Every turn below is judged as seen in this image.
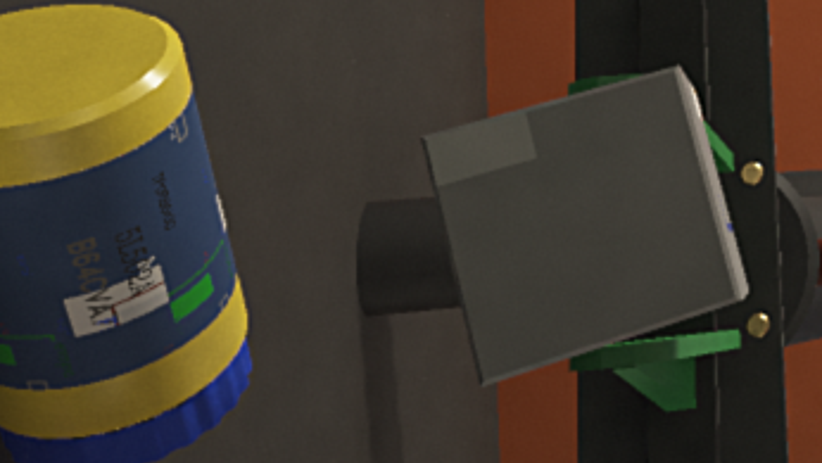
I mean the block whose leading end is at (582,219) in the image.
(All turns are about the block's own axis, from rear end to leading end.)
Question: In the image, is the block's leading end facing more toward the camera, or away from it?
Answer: toward
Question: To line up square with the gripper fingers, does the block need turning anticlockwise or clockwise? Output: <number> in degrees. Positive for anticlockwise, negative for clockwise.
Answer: -13
